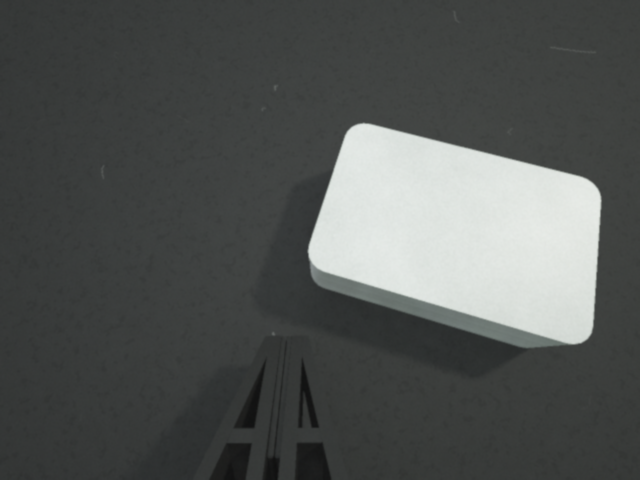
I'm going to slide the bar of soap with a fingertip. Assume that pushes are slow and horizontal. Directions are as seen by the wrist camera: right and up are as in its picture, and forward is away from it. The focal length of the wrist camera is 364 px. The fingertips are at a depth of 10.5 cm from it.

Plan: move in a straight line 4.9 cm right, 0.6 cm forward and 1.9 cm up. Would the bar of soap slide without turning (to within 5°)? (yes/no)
no

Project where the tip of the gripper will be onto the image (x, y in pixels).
[450, 282]
